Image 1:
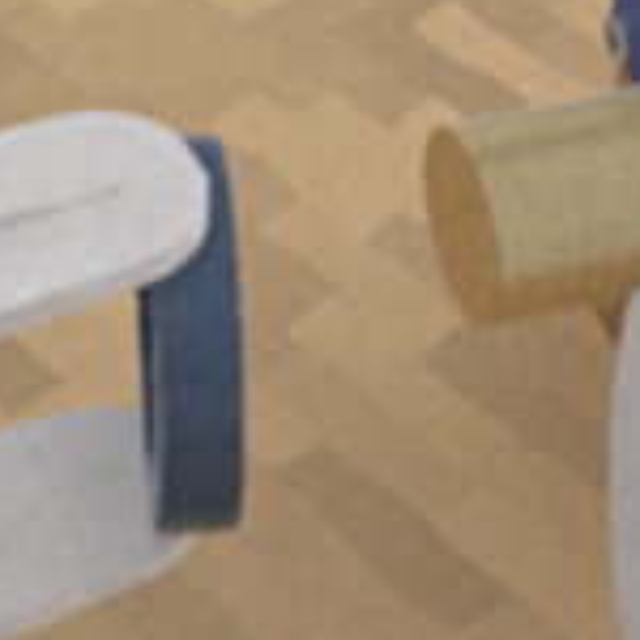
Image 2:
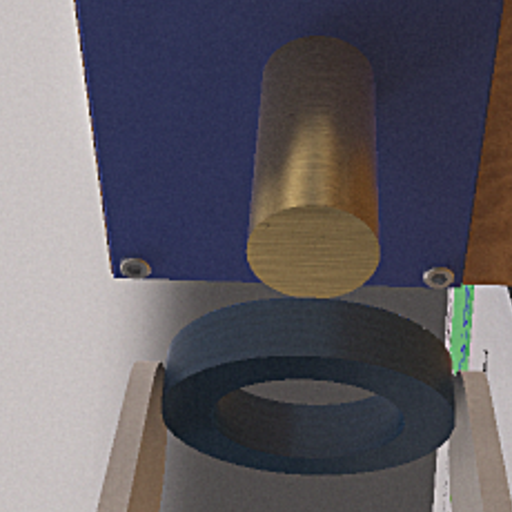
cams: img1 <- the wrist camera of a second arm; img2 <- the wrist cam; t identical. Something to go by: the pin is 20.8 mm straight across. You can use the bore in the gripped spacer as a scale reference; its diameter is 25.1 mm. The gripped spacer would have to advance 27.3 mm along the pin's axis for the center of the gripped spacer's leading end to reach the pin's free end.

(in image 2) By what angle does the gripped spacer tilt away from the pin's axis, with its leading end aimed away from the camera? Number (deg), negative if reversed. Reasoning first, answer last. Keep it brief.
If it were straight, the gripped spacer would be seen about 51° from end-on
It's seen about 64° from end-on
Its tail end leans 64 - 51 = 13° away from the camera, so its leading end points toward the camera
Final answer: -13

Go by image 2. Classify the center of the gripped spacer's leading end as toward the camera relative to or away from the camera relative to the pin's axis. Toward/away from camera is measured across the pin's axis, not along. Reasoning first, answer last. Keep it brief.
Image 2: leading end at x=309, y=365, pin at x=313, y=253
Image 1: leading end at x=226, y=330, pin at x=461, y=227
Let g be the gap along the axis, d the offset away from image 2's camera, and s the offset to the right in image 2
s ≈ 0.0 mm
In image 2 it looks 14.9 mm out along the axis: 0.72 g + 0.7 d = 14.9
In image 1 it looks 4.9 mm across the axis (down is positive): -0.73 d + 0.68 s = 4.9
Solving: g = 27.2 mm, d = -6.7 mm
Final answer: Toward
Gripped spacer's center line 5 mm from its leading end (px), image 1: x=175, y=332
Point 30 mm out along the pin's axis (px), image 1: x=178, y=288
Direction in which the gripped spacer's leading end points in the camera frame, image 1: [1.00, -0.03, 0.02]
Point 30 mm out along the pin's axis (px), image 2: x=308, y=413
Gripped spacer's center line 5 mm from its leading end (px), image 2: x=308, y=401
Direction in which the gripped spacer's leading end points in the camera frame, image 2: [0.04, -0.80, 0.60]
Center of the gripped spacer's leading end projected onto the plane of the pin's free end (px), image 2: x=313, y=222
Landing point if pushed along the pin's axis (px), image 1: x=487, y=273
